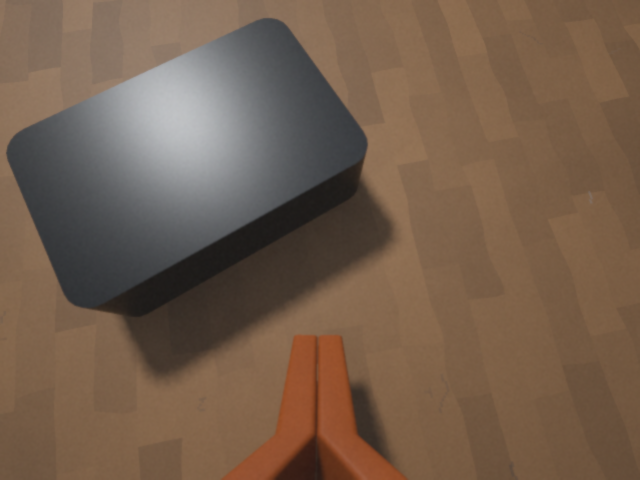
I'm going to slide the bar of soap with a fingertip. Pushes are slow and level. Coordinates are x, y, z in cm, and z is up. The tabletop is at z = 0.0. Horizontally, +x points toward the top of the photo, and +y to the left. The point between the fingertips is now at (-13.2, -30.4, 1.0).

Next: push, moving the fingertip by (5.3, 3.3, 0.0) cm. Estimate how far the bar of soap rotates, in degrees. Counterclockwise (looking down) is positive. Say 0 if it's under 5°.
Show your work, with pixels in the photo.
The push goes from (317, 363) to (212, 181).
In the photo, it goes mostly up.
The center of mass is at (202, 167). Projected to the push's height, it's at (204, 171).
The push's line passes through the center of mass.
Pushing up, through the center of mass, slides it with almost no turn.
Answer: 0

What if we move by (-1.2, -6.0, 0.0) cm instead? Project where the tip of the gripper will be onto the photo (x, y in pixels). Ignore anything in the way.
(547, 412)

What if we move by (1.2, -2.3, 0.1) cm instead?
(399, 317)

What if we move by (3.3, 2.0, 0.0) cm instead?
(250, 246)

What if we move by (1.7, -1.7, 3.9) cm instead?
(413, 273)
